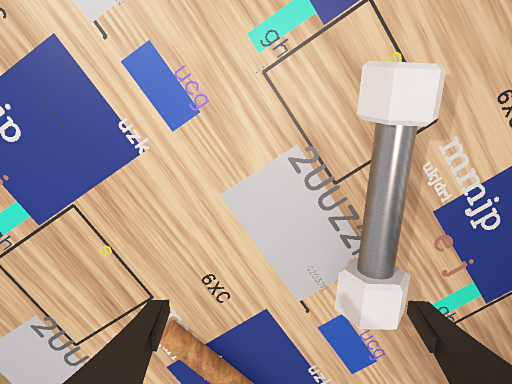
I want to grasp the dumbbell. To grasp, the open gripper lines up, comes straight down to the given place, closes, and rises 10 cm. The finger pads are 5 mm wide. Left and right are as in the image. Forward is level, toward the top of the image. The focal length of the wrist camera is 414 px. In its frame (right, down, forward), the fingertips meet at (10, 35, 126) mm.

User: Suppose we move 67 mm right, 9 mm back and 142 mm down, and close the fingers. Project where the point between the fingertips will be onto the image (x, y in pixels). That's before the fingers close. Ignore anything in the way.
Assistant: (377, 192)

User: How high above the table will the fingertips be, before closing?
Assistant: 19 mm

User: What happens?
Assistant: It's held firmly, and lifts cleanly.
